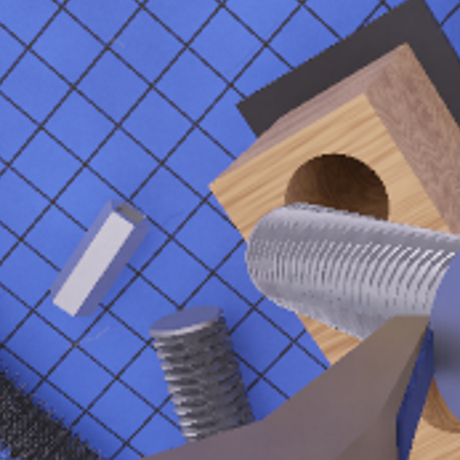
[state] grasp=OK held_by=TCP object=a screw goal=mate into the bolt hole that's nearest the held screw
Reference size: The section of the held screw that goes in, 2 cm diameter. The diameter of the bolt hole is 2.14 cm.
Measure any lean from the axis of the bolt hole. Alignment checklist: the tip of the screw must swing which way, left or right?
right
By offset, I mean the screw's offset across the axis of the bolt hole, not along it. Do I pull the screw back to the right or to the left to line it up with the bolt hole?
right
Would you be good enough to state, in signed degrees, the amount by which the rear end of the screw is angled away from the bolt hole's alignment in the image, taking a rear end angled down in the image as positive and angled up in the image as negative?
-9°
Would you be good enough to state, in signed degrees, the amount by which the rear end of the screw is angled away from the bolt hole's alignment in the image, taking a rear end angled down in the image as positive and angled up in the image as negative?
-9°
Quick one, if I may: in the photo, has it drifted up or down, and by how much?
Down, 3 mm
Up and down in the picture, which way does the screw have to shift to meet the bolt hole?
Up
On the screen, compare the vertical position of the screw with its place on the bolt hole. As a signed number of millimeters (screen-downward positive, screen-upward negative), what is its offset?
+3 mm
